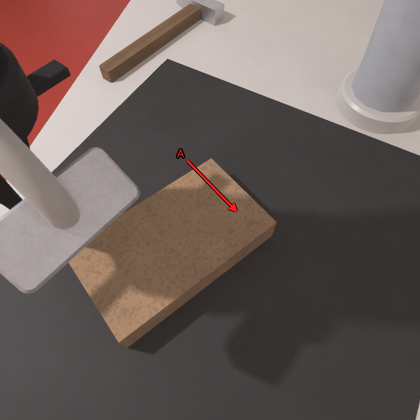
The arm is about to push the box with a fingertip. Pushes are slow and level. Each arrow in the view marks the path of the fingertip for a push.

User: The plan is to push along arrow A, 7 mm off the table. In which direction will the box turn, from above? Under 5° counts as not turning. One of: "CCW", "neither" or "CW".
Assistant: CW
